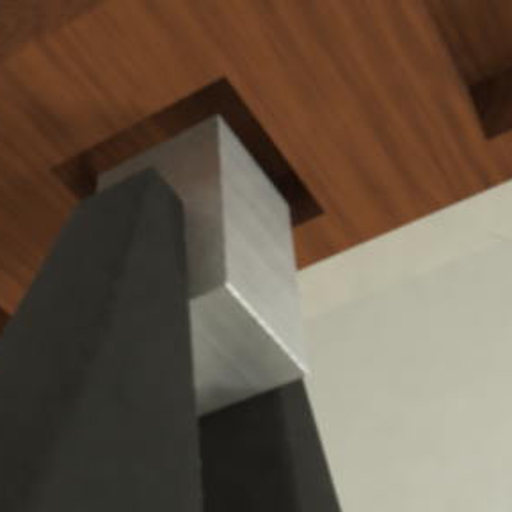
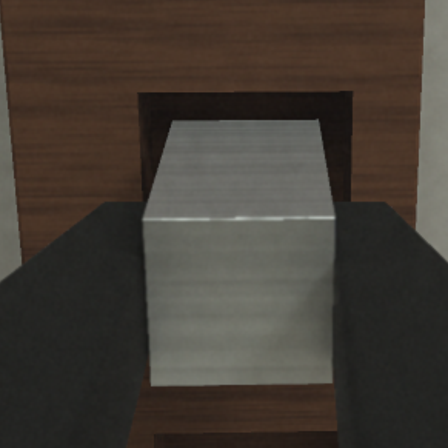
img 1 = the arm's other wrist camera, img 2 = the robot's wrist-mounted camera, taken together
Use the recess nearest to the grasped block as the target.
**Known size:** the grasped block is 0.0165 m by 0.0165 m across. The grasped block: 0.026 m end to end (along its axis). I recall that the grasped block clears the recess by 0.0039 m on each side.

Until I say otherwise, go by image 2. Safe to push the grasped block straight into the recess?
Yes. It's lined up and straight, so slide it straight in.
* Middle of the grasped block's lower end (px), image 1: (194, 190)
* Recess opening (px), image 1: (190, 191)
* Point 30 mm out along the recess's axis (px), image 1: (195, 394)
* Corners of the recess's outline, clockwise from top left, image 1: (48, 169), (225, 75), (326, 213), (162, 286)
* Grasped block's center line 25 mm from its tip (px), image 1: (198, 354)
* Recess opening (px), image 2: (246, 191)
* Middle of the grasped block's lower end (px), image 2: (246, 187)
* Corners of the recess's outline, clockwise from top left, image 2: (137, 92), (353, 91), (349, 284), (146, 286)
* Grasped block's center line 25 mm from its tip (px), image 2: (240, 299)
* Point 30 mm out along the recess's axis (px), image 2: (239, 335)
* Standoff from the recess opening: 0.2 mm
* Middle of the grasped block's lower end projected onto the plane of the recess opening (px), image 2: (246, 187)
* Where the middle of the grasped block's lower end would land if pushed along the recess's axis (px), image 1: (194, 189)

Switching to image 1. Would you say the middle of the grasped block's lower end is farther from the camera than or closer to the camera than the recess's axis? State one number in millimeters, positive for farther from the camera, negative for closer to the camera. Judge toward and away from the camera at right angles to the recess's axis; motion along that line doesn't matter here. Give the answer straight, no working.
-0.3

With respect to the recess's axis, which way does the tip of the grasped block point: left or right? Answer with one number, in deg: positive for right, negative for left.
0
